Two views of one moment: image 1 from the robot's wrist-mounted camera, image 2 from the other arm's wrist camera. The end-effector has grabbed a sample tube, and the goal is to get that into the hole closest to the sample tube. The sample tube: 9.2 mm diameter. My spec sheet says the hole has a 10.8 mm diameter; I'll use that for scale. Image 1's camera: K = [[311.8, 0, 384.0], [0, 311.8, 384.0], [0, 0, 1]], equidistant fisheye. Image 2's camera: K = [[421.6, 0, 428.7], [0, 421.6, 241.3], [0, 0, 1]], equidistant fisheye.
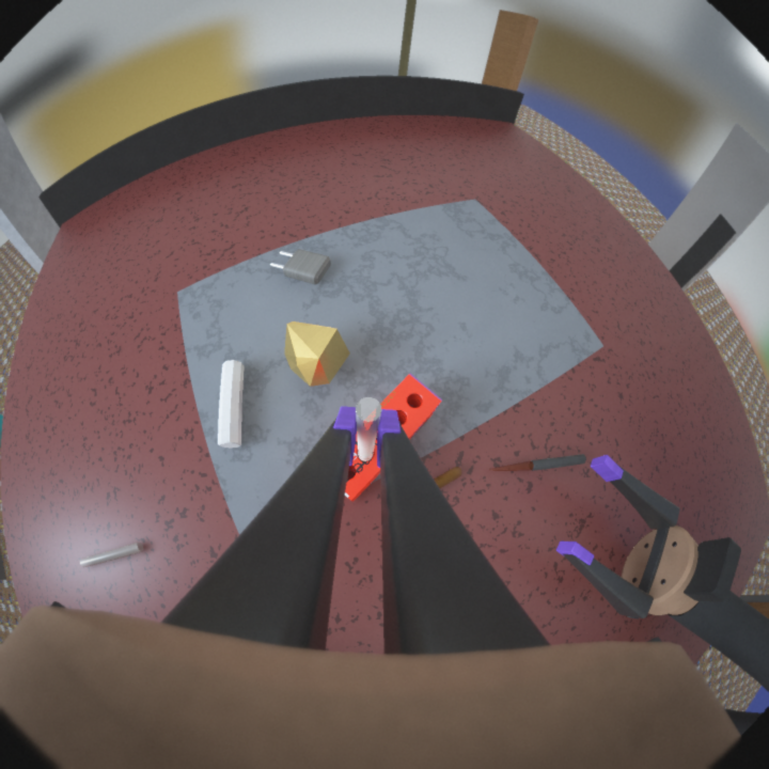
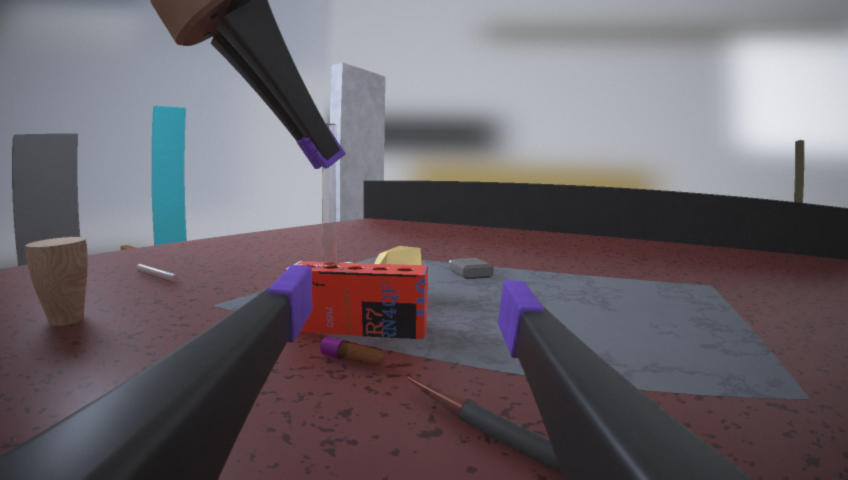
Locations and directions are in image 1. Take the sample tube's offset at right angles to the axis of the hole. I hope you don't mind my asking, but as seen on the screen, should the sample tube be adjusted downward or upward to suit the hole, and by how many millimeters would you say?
Upward, 1.3 mm
